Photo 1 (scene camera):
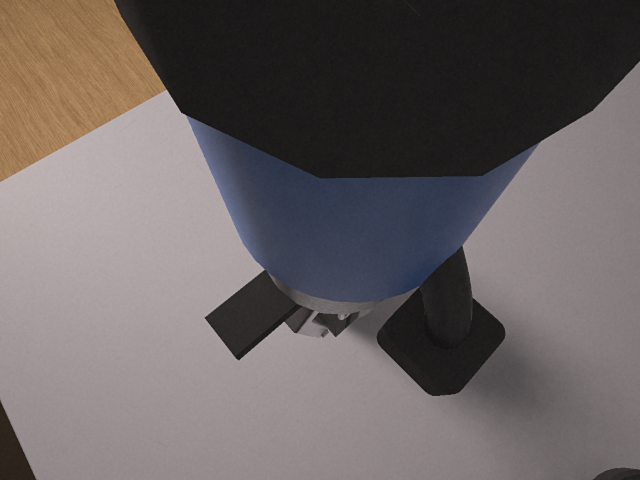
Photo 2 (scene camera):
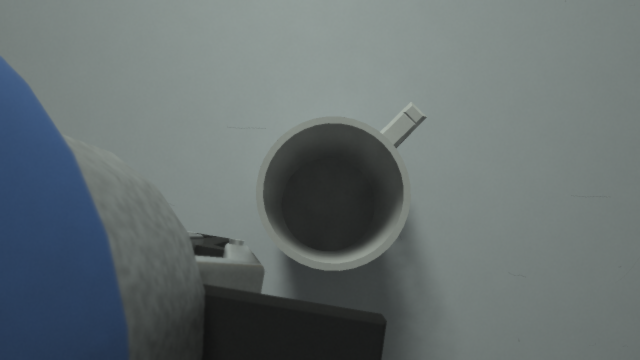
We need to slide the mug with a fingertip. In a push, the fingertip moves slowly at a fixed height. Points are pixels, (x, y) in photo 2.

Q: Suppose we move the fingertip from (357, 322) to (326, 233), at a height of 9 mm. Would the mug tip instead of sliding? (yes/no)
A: no
